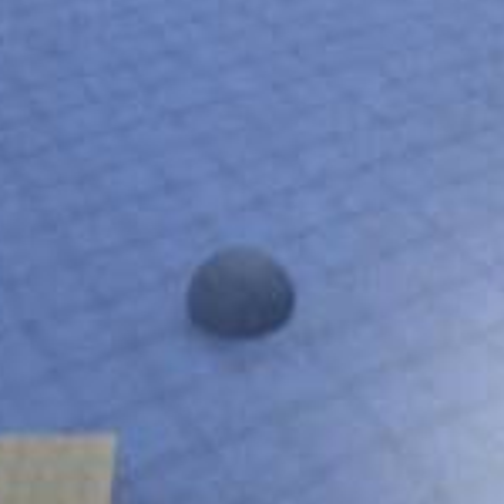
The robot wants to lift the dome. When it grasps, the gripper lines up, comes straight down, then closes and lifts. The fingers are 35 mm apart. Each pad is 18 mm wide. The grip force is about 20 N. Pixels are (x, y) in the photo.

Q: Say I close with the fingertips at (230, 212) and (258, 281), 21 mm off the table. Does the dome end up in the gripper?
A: No.
